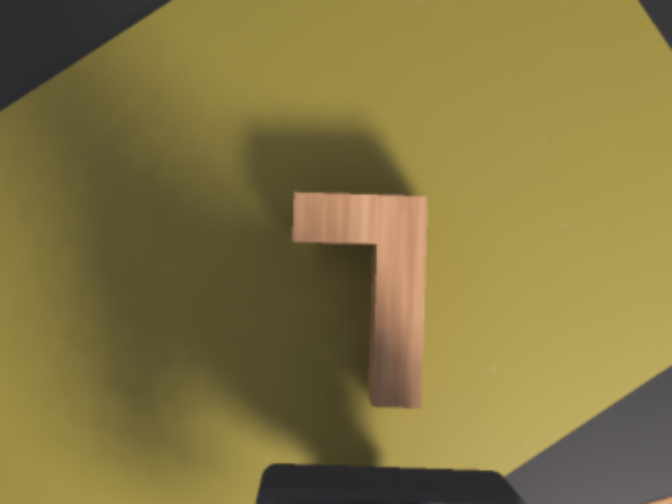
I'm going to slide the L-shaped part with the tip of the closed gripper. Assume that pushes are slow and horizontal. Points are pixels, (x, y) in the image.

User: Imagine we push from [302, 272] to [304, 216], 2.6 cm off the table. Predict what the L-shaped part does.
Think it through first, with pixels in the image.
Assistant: In the image, it goes mostly up.
The center of mass is at [379, 276].
The push's line passes left of the center of mass.
Pushing up, left of the center of mass, turns it clockwise.
Answer: It slides, and turns clockwise by about 20° (seen from above).
